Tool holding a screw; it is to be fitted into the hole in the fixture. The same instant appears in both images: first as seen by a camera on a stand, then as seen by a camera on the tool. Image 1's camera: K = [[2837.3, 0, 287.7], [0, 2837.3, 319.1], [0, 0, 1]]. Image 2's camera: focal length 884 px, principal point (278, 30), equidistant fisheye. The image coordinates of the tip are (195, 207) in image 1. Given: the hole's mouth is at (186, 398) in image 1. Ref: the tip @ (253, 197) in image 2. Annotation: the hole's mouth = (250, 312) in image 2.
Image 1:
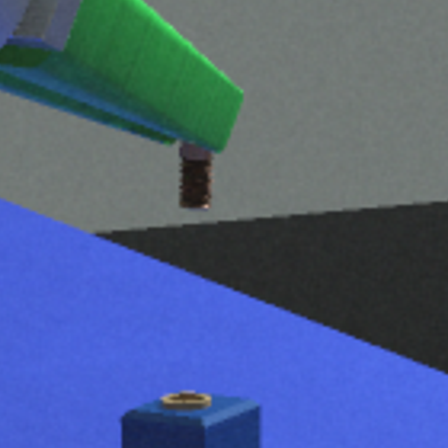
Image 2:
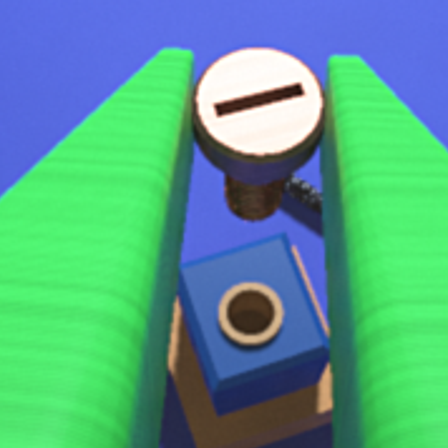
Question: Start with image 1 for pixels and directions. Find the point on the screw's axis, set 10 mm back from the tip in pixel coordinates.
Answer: (196, 164)
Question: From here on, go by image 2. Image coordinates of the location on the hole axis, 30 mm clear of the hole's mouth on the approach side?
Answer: (253, 260)
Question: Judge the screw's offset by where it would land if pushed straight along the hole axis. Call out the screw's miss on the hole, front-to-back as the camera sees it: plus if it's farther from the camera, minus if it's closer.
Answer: +4.0 mm
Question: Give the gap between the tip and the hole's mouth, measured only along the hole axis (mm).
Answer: 44.9 mm
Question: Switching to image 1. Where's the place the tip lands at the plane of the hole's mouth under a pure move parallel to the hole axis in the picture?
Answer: (198, 395)
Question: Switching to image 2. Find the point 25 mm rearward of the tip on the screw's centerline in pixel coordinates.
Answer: (259, 100)
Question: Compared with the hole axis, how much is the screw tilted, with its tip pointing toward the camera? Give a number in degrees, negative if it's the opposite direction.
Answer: 3
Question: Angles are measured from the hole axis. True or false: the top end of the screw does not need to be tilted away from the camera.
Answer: True
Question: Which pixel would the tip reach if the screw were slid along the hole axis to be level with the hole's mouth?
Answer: (248, 291)
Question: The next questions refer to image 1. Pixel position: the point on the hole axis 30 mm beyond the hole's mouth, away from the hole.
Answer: (183, 272)
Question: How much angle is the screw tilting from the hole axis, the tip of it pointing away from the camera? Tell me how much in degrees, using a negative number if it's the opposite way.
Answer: -1
